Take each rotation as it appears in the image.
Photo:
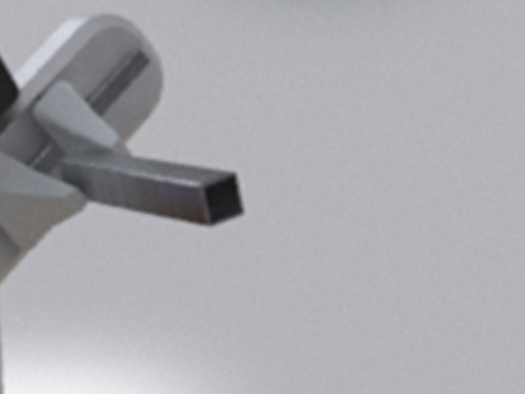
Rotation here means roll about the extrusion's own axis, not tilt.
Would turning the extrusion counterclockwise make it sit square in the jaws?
Yes
